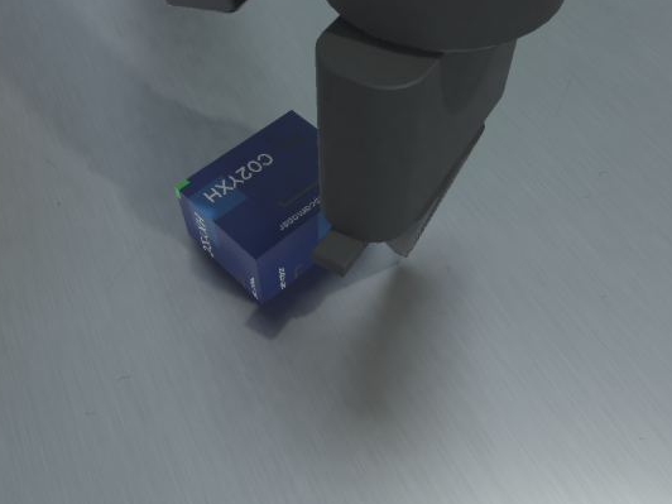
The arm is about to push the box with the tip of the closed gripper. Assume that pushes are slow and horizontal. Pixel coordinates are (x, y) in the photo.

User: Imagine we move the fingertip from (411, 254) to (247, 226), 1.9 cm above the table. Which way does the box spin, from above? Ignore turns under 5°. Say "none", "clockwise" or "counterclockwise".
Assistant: clockwise
